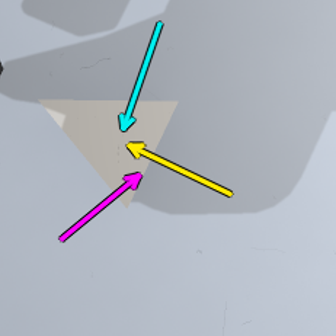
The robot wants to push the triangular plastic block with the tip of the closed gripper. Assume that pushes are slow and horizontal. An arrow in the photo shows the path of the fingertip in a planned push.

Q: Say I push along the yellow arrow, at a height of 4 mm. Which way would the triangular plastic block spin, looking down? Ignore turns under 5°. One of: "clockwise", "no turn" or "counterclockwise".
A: no turn
